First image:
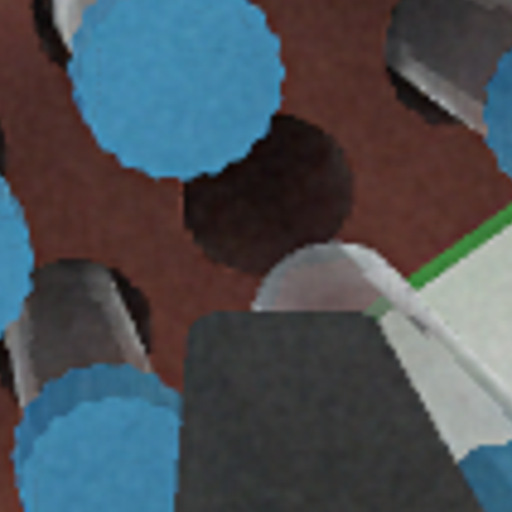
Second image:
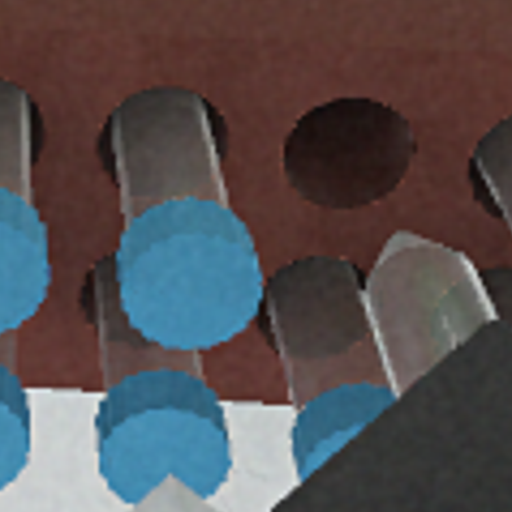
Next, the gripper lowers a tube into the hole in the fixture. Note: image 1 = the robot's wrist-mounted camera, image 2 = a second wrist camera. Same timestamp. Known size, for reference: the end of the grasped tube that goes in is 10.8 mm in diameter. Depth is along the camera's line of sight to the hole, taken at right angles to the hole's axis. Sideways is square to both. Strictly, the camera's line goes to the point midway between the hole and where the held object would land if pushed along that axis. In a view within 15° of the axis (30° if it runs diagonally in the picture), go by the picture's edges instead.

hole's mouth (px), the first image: (267, 195)
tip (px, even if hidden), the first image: (301, 279)
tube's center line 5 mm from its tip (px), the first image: (315, 297)
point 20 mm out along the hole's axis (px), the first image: (319, 260)
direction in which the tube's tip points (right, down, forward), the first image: [0.00, -0.27, 0.96]
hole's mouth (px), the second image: (348, 155)
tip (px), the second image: (401, 243)
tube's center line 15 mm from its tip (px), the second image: (432, 321)
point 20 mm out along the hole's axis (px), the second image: (382, 241)
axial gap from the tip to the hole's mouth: 20 mm
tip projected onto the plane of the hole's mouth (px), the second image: (365, 154)
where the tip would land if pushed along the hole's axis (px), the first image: (250, 210)

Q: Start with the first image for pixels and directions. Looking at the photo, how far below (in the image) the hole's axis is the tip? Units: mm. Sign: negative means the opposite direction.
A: 1

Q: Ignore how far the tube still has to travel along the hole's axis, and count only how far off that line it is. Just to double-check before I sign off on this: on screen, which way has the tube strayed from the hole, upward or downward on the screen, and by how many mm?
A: Downward, 1 mm

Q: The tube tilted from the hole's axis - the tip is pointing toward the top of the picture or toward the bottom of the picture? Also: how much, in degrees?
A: down, 1°

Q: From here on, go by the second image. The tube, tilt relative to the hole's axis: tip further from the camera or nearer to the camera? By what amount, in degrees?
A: 0°
